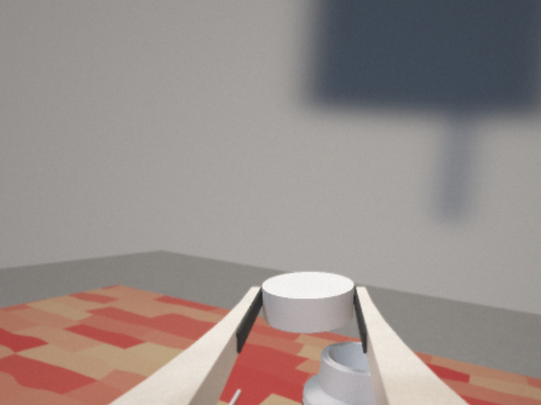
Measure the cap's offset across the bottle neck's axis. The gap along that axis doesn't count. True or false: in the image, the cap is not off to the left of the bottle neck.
False

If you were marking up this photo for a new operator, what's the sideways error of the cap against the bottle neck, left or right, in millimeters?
Left, 19 mm

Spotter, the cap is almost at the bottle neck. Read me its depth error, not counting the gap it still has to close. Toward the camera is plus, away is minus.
-7 mm

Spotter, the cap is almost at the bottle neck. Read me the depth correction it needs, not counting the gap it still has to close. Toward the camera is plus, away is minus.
+7 mm

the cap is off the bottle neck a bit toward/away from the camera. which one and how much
away, 7 mm

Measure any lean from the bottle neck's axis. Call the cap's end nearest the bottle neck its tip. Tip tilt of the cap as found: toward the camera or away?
As found, the tip is tilted 5° away from the camera.

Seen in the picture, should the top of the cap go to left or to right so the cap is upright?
right

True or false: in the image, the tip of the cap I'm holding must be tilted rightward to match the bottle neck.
False

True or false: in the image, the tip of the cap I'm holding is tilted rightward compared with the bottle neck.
True
